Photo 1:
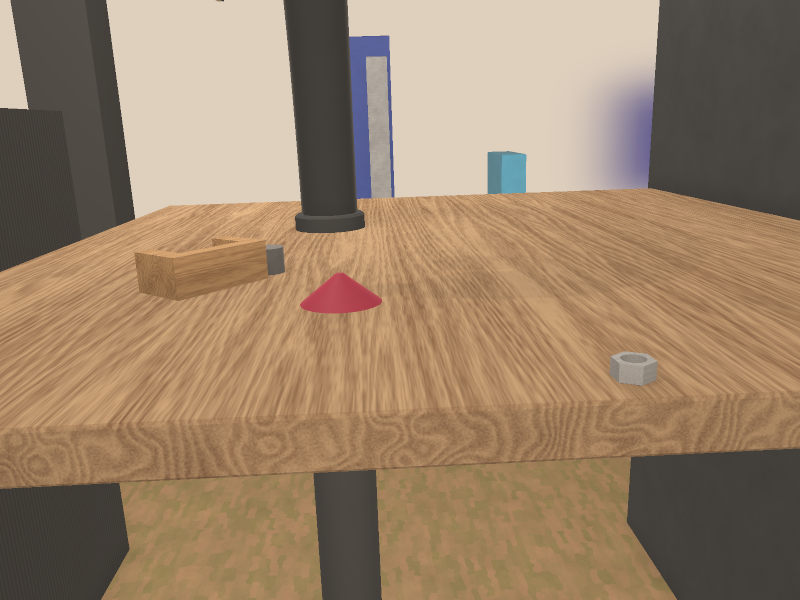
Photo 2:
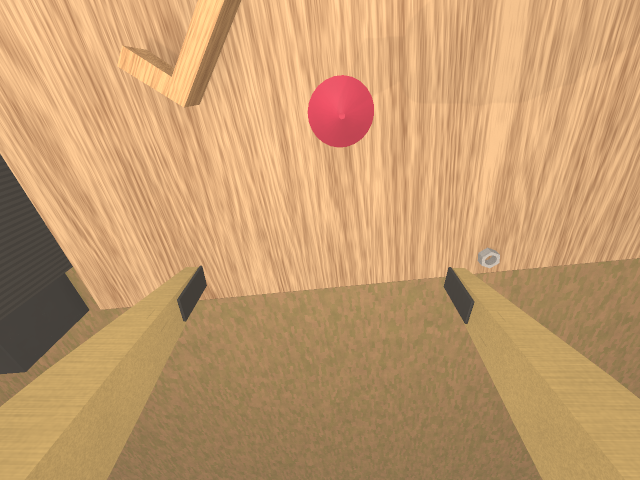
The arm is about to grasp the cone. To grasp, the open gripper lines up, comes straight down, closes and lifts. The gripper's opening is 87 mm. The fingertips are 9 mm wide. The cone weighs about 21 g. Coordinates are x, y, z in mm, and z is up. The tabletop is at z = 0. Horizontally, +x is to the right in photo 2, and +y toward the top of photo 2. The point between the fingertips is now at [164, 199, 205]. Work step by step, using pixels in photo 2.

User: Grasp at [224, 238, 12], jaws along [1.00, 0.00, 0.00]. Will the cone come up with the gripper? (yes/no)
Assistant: Open fingertips: [344, 111] and [443, 111]
Their height above the table: 12 mm
Way in: a finger hits the cone at [343, 117].
Answer: no
